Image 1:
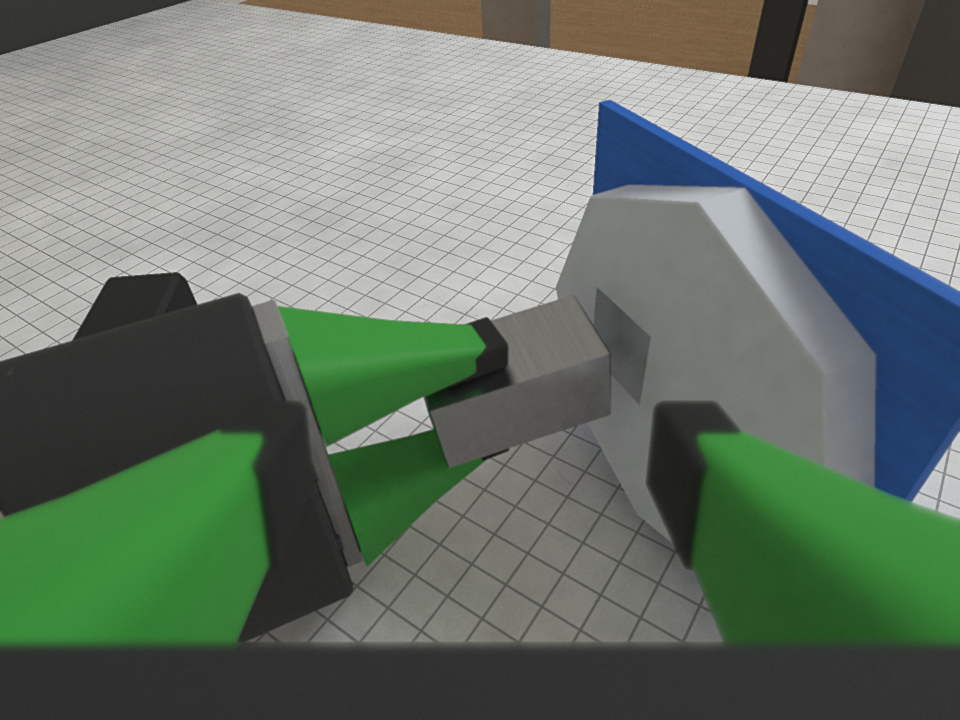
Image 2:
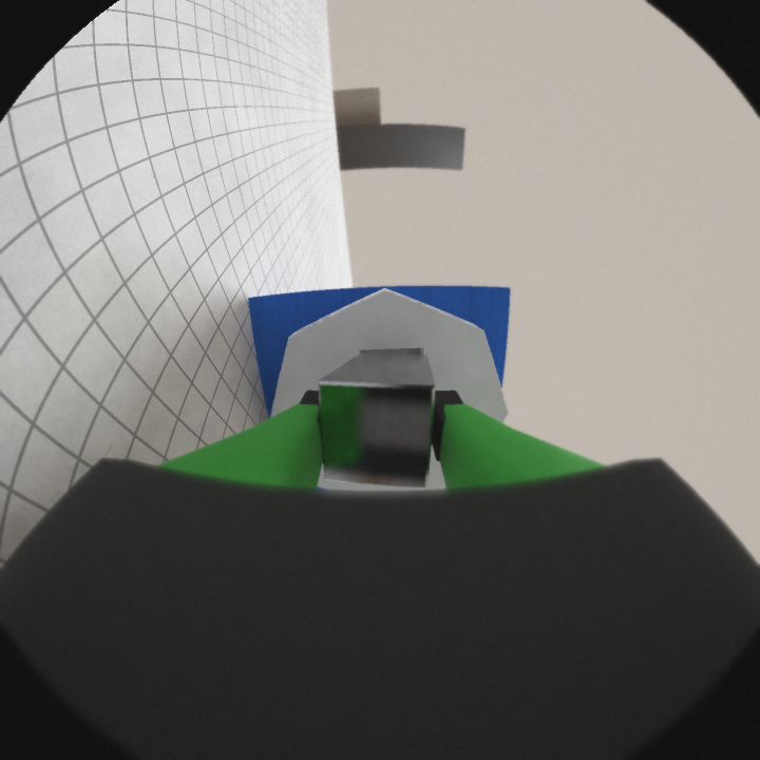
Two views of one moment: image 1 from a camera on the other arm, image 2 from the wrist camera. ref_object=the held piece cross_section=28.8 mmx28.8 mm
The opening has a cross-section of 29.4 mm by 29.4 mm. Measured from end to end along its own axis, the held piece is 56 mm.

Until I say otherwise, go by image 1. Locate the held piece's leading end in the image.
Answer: (593, 354)

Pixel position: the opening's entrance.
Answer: (618, 345)

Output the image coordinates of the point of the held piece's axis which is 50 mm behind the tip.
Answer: (446, 401)

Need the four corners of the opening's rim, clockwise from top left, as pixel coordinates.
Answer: (596, 286), (650, 336), (639, 405), (591, 353)

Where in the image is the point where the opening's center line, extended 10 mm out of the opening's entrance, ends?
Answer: (591, 355)

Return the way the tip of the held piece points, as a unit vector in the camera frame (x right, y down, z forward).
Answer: [0.95, -0.30, 0.08]

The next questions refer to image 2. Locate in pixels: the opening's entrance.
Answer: (392, 378)

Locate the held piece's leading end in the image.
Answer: (393, 386)

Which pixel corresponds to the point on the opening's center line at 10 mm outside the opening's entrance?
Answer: (393, 387)

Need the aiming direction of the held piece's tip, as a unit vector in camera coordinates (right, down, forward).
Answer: [0.12, -0.19, 0.97]

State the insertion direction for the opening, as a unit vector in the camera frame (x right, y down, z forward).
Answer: [0.00, -0.35, 0.94]

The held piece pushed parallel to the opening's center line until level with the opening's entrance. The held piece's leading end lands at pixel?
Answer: (392, 378)

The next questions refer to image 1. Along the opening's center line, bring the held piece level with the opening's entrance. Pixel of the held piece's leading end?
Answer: (617, 345)

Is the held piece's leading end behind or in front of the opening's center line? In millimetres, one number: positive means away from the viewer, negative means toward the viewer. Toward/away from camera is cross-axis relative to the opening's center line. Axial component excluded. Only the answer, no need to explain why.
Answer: 0.1

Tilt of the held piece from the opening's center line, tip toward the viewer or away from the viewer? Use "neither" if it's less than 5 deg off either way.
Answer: toward

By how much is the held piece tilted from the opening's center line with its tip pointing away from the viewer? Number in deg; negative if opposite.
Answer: -12

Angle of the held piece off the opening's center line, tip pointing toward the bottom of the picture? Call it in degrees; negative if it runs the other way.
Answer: 3

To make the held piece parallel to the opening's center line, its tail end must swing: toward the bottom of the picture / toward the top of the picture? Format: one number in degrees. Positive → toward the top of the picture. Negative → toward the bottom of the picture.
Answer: -3

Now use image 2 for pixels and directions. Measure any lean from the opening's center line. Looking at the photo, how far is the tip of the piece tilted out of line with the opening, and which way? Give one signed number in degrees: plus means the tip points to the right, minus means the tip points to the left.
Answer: 6°

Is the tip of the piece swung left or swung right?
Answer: It's swung right.

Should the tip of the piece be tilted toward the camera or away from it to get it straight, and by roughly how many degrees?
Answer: Toward the camera, 10°
